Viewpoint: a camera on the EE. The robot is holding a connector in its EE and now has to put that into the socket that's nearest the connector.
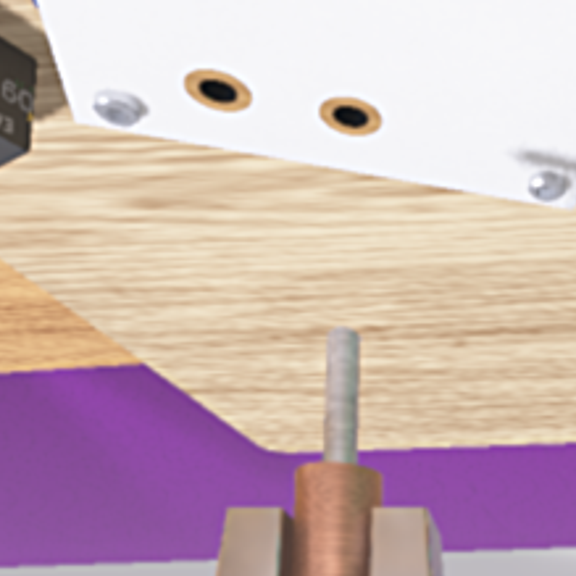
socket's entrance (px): (350, 116)
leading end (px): (344, 331)
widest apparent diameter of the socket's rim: 38 px
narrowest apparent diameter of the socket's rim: 22 px
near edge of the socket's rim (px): (351, 105)
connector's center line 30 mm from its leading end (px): (336, 573)
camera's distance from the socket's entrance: 14.2 cm
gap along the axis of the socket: 28.3 mm
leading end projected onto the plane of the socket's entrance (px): (351, 118)
